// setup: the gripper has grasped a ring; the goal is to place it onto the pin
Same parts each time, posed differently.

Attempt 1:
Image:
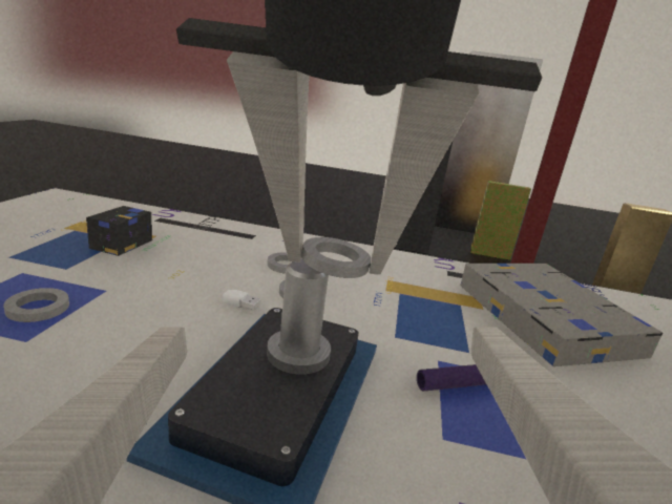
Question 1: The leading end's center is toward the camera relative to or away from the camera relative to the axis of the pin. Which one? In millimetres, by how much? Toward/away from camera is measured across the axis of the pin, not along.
toward, 1 mm
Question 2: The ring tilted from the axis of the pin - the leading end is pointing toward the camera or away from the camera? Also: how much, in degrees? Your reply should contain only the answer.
away, 1 degree
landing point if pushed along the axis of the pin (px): (333, 270)
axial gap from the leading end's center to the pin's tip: 5 mm

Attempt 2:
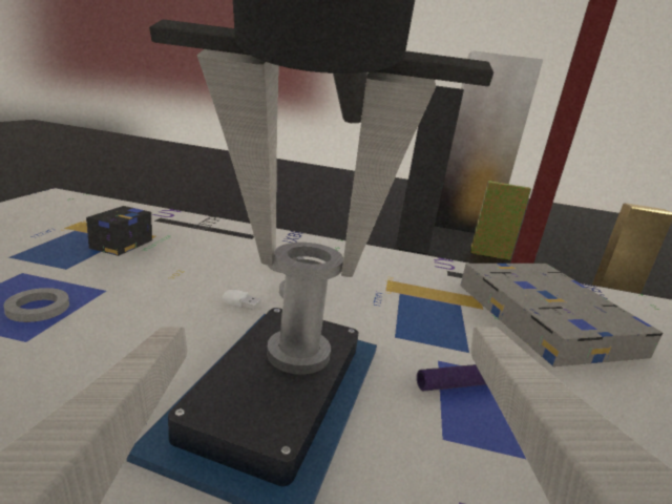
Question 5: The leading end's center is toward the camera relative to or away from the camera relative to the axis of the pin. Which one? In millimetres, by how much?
0 mm
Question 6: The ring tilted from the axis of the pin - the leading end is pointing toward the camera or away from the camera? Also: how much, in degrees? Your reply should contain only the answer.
0 degrees
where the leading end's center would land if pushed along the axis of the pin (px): (308, 266)
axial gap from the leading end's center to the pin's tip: 1 mm

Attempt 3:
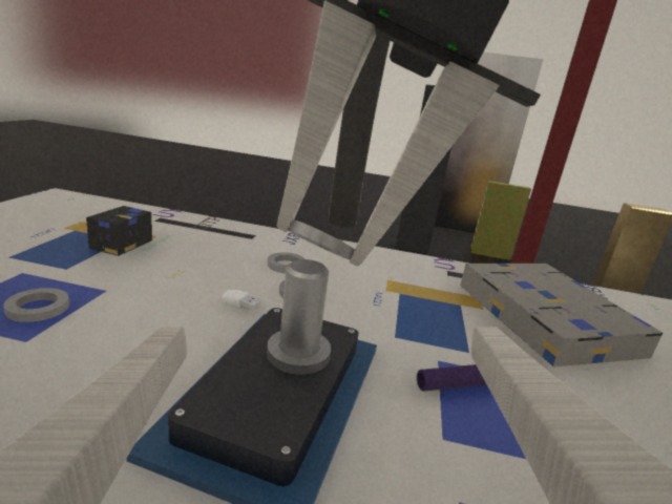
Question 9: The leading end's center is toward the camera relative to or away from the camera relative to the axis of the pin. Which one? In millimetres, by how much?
away, 5 mm
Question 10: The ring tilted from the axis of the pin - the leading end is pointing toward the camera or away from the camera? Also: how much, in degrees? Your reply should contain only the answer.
toward, 23 degrees
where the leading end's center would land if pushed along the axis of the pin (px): (316, 264)
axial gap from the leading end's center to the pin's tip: 12 mm

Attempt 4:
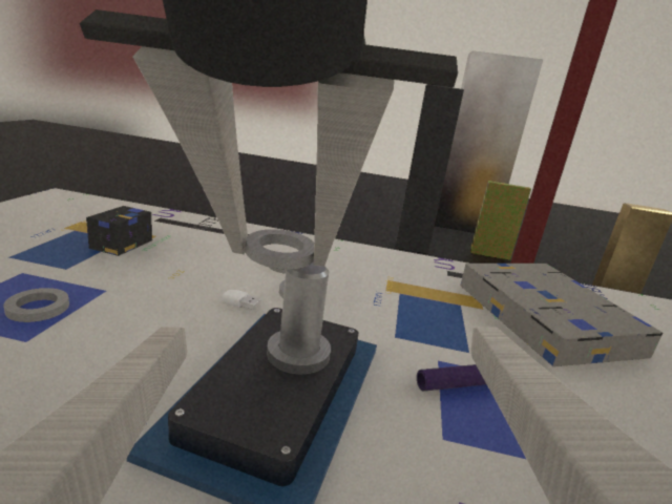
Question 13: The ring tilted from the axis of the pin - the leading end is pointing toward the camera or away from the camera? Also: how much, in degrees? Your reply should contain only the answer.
away, 2 degrees
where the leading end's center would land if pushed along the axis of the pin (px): (279, 263)
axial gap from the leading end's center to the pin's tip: 6 mm

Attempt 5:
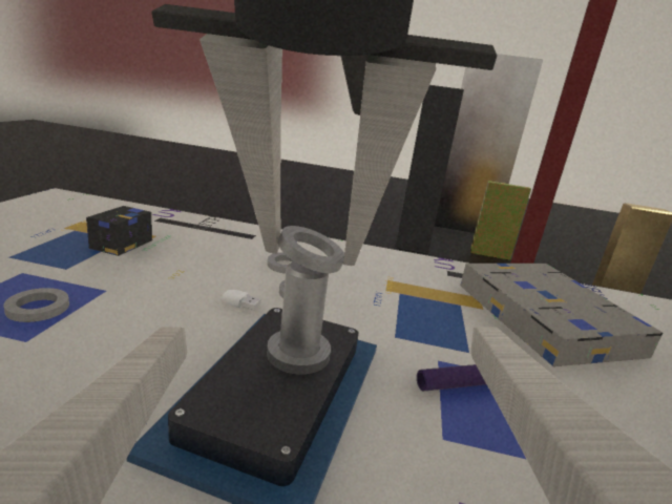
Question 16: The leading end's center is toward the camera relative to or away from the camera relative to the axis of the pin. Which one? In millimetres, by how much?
away, 3 mm
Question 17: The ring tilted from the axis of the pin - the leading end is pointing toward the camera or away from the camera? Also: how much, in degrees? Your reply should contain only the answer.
away, 2 degrees
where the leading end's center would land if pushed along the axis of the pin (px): (308, 264)
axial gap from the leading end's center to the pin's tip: 7 mm
